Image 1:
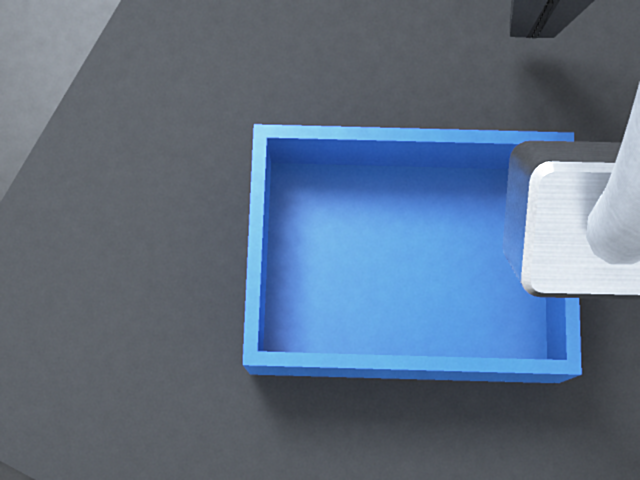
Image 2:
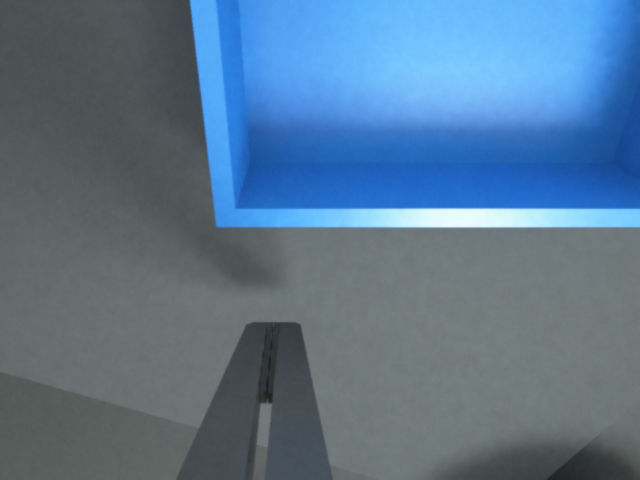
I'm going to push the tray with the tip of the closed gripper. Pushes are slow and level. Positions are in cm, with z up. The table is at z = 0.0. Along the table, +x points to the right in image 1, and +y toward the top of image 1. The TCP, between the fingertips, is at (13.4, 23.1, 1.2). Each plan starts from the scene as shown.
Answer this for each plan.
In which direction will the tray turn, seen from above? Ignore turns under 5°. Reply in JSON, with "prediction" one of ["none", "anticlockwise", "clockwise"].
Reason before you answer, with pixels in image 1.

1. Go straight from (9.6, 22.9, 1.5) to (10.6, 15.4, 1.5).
Center of mass: (407, 258)
Path: (417, 32) to (455, 258)
Looking along the push, its line passes 1.4 cm left of the center of mass.
Pushing on the left turns it clockwise.
Answer: {"prediction": "clockwise"}

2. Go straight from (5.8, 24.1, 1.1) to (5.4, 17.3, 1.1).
Center of mass: (407, 258)
Path: (298, 5) to (286, 202)
Looking along the push, its line passes 3.9 cm right of the center of mass.
Pushing on the right turns it counterclockwise.
Answer: {"prediction": "anticlockwise"}

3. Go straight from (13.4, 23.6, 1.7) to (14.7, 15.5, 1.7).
Center of mass: (407, 258)
Path: (534, 11) to (589, 254)
Looking along the push, its line passes 5.4 cm left of the center of mass.
Pushing on the left turns it clockwise.
Answer: {"prediction": "clockwise"}

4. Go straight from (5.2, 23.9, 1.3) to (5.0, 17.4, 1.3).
Center of mass: (407, 258)
Path: (280, 8) to (272, 199)
Looking along the push, its line passes 4.3 cm right of the center of mass.
Pushing on the right turns it counterclockwise.
Answer: {"prediction": "anticlockwise"}

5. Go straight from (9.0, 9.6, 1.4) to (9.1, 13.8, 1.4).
Center of mass: (407, 258)
Path: (404, 454) to (405, 313)
Looking along the push, its line passes 0.1 cm left of the center of mass.
That leaves almost no lever to turn it.
Answer: {"prediction": "none"}

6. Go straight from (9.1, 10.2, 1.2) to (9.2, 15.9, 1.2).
Center of mass: (407, 258)
Path: (406, 432) to (408, 246)
The line of the push goes through the center of mass.
That leaves almost no lever to turn it.
Answer: {"prediction": "none"}
